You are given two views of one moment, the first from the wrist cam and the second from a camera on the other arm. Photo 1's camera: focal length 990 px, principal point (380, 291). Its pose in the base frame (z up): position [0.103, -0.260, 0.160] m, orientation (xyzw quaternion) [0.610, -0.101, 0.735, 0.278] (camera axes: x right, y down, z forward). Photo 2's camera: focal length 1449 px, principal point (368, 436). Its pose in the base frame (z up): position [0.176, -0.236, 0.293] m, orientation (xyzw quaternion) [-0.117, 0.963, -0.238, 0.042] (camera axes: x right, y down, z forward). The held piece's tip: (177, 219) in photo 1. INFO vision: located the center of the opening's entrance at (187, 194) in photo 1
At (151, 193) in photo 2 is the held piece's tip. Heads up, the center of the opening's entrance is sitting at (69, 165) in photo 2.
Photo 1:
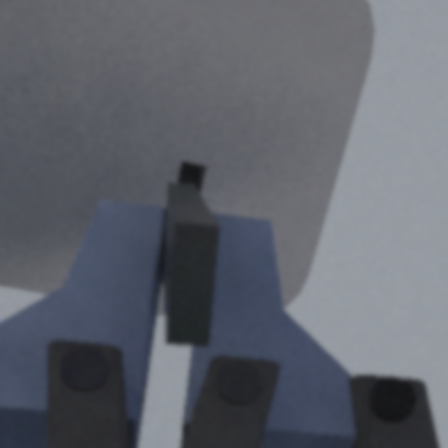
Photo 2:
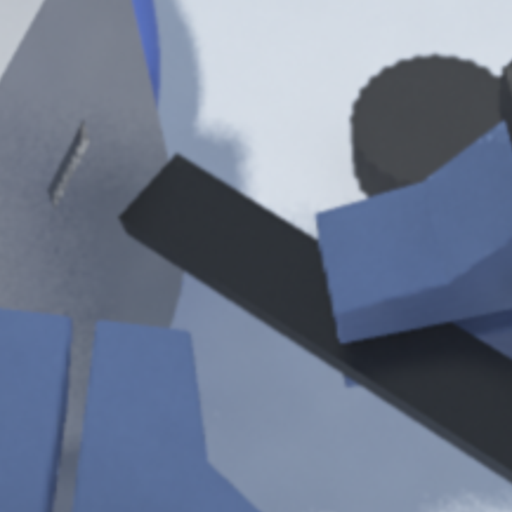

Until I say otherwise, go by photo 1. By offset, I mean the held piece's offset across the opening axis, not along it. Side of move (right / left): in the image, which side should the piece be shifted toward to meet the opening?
Right

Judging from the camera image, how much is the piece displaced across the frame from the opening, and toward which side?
0.9 mm toward the left

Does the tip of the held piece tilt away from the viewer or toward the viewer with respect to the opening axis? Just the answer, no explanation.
Away

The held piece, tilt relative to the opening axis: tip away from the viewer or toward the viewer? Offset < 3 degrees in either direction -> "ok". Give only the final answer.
Away

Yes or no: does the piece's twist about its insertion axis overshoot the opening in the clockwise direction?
No

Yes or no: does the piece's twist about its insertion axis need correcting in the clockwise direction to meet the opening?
Yes

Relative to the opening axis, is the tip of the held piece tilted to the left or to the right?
Left

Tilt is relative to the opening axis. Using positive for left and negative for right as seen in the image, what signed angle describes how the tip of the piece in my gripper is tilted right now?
2.0°
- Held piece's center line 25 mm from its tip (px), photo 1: (182, 239)
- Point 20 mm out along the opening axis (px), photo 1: (179, 256)
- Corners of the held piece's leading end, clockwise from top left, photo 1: (167, 181), (194, 184), (187, 256), (161, 254)
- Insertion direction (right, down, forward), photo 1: [-0.12, -0.49, 0.87]
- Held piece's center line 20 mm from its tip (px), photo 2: (289, 280)
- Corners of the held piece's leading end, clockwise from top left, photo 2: (176, 152), (183, 170), (126, 233), (117, 217)
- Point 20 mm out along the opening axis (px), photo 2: (236, 205)
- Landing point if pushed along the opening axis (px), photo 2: (69, 173)
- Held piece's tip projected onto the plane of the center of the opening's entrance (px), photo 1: (182, 190)

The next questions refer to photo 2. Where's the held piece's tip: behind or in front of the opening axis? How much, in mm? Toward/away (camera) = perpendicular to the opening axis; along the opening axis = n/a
0.5 mm behind
